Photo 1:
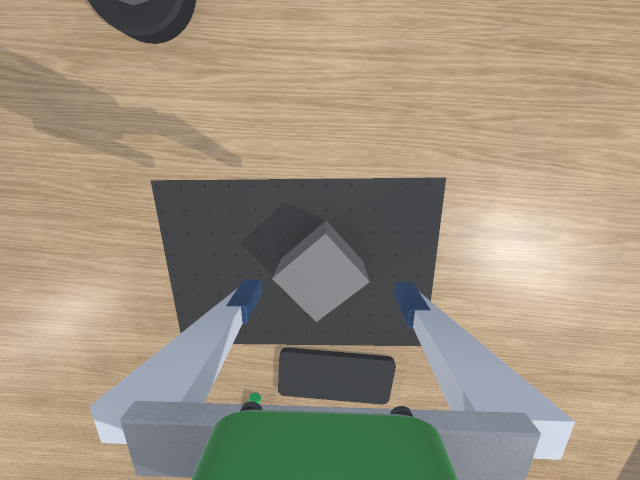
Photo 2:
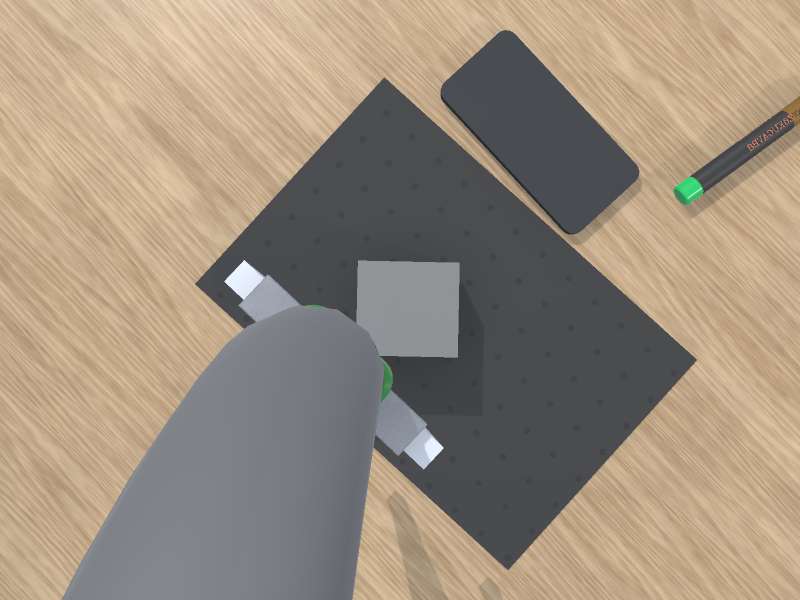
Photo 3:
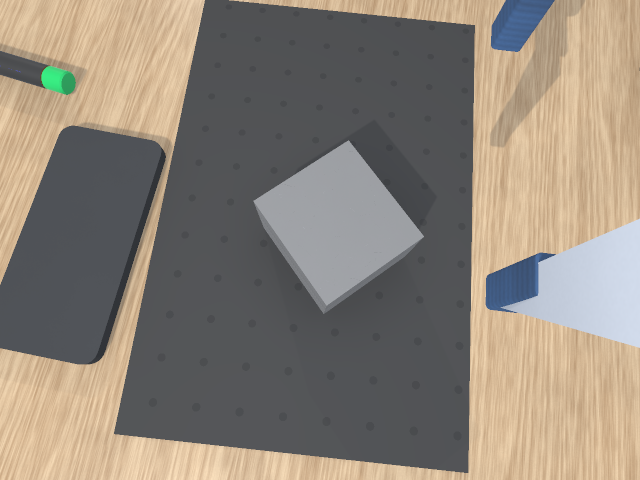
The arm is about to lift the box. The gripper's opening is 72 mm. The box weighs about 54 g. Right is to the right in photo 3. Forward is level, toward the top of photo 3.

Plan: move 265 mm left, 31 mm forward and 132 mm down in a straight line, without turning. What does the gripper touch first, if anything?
Nothing
